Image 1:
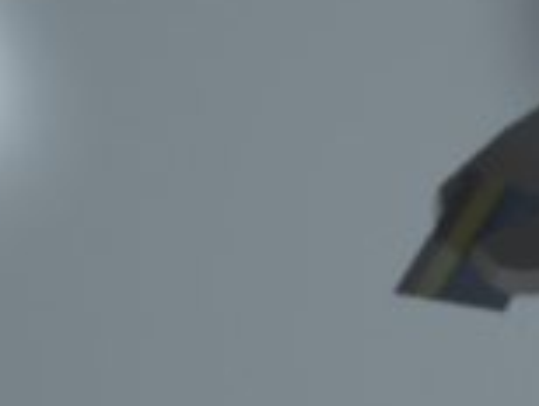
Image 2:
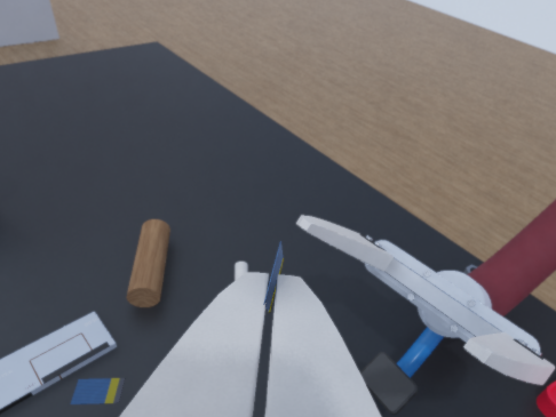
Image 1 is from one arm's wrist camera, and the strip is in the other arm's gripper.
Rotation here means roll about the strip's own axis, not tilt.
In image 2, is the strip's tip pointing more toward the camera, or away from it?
away

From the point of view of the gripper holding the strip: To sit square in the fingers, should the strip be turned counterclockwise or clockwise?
counterclockwise
